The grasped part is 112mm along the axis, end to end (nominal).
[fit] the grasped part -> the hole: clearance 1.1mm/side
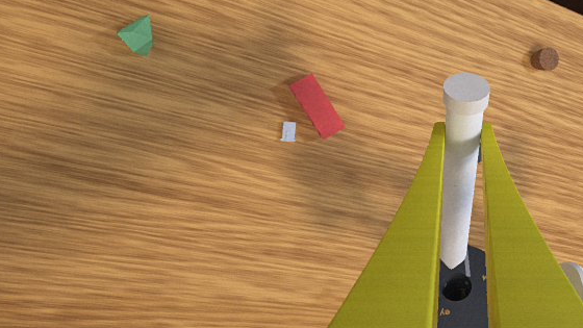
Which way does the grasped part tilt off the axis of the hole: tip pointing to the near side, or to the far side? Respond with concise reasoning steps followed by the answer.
Tip at [451, 265]
50 mm back along its center line: [456, 201]
If it were straight, that would be at [444, 195]
The difference has a component of 6.8 px to the near side
At about 1.8 px/mm, that's 6.8 / 1.8 = 3.8 mm
Its rear end leans asin(3.8 / 50) = 4° that way, so its tip points to the far side
=> far side
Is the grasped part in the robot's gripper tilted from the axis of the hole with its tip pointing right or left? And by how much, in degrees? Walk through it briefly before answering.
Tip at [451, 265]
50 mm back along its center line: [456, 201]
If it were straight, that would be at [444, 195]
The difference has a component of 12.0 px right
At about 2.37 px/mm, that's 12.0 / 2.37 = 5.1 mm
Its rear end leans asin(5.1 / 50) = 6° that way, so its tip points left
=> left, 6°
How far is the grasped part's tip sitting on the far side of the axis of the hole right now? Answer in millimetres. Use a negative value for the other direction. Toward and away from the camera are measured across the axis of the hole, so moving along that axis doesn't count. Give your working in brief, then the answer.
Tip at [451, 265], hole at [456, 286]
Gap along the axis ≈ 10.8 mm
Pushed straight in, it lands at [452, 278]
Its miss has a component of 8.1 px to the far side
Scale that way ≈ 1.83 px/mm
Offset = 8.1 / 1.83 = 4.4 mm
=> 4.4
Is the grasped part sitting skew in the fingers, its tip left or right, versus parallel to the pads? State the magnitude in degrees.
left, 4°
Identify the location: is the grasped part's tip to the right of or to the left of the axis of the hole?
left
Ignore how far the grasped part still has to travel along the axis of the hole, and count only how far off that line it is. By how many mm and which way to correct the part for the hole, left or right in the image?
1.4 mm right
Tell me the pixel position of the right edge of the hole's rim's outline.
[471, 284]
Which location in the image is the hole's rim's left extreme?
[440, 288]
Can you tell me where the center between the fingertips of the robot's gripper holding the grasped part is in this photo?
[462, 125]
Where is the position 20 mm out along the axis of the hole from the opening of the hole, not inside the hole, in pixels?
[453, 262]
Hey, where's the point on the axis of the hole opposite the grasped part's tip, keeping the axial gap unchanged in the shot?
[455, 273]
